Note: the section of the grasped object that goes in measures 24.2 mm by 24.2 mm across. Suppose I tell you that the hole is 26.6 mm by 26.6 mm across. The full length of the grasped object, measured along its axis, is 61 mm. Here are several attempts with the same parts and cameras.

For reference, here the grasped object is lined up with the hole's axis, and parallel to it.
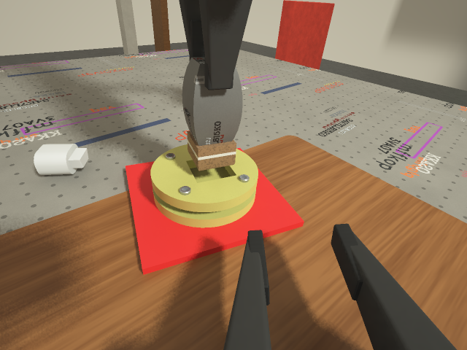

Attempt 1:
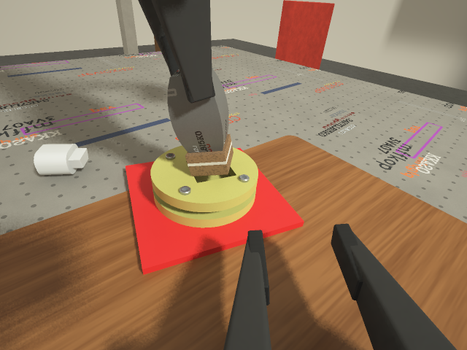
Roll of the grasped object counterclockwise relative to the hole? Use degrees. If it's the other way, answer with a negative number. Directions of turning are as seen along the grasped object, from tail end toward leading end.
-31

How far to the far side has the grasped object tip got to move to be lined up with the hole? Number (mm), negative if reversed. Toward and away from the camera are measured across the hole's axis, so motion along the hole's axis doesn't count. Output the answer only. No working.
1

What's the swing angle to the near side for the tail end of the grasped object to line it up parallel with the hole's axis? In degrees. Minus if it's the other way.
0

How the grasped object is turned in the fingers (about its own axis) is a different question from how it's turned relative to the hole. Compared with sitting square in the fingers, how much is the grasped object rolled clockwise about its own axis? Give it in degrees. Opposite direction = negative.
31
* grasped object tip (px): [213, 165]
